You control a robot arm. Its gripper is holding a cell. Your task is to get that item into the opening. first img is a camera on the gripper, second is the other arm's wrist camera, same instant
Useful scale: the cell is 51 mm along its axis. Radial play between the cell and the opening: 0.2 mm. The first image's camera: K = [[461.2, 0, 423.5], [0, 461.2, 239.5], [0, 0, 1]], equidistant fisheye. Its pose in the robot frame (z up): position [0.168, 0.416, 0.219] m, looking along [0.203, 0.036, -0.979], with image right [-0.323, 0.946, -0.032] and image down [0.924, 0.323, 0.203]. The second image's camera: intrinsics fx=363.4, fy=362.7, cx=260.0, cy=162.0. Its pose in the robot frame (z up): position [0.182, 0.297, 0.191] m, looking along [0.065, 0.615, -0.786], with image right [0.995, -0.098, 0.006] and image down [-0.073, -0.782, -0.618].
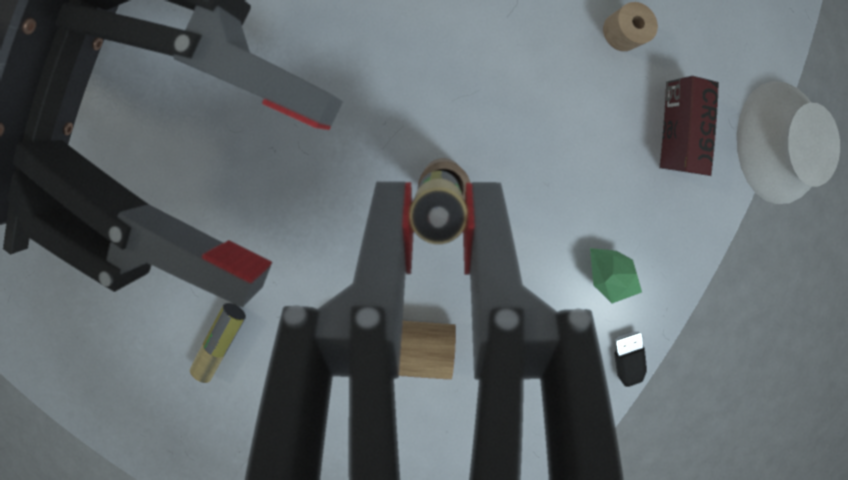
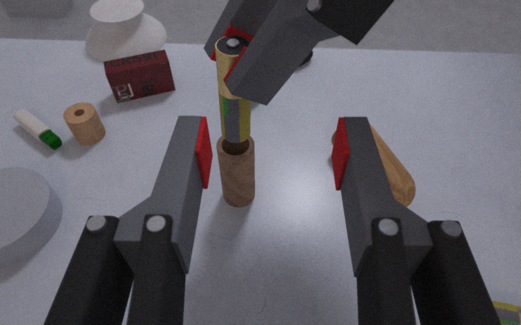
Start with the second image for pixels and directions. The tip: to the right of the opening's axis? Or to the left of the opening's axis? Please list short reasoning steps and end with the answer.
Tip at [236, 132], opening at [235, 144]
Gap along the axis ≈ 11.0 mm
Pushed straight in, it lands at [237, 147]
Its miss has a component of 1.4 px to the right
Scale that way ≈ 1.92 px/mm
Offset = 1.4 / 1.92 = 0.7 mm
Answer: right
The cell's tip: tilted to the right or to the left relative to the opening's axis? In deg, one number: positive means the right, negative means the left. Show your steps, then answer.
Tip at [236, 132]
50 mm back along its center line: [233, 44]
If it were straight, that would be at [230, 45]
The difference has a component of 3.1 px to the right
At about 2.57 px/mm, that's 3.1 / 2.57 = 1.2 mm
Its back end leans asin(1.2 / 50) = 1° that way, so its tip points to the left
Answer: -1
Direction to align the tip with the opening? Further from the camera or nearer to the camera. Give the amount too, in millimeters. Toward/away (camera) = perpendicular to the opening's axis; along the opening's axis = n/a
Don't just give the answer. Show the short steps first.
Tip at [236, 132], opening at [235, 144]
Gap along the axis ≈ 11.0 mm
Pushed straight in, it lands at [237, 147]
Its miss has a component of 2.8 px nearer to the camera
Scale that way ≈ 1.44 px/mm
Offset = 2.8 / 1.44 = 1.9 mm
Answer: further, 1.9 mm
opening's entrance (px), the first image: [444, 188]
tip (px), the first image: [438, 191]
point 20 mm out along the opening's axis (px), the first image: [445, 193]
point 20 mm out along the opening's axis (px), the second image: [233, 117]
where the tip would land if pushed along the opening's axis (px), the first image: [438, 188]
